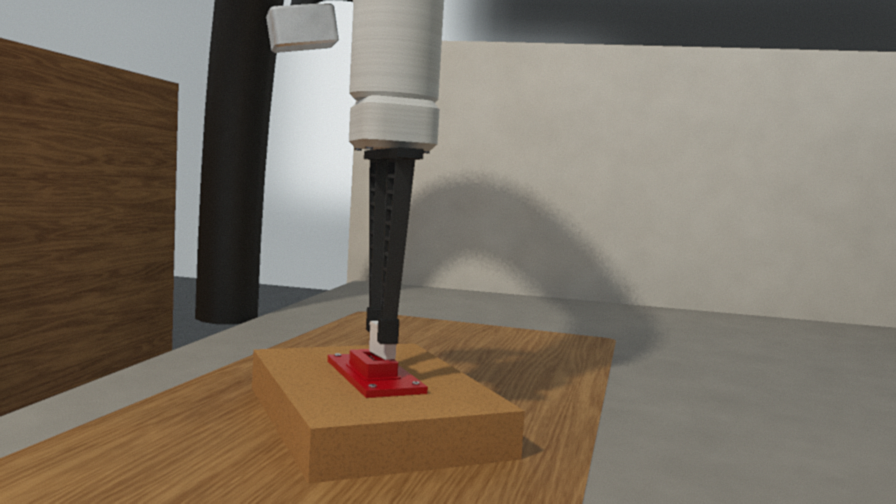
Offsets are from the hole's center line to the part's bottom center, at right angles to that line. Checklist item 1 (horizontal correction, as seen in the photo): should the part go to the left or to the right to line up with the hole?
Left

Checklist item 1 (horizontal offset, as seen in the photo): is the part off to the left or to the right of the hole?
Right
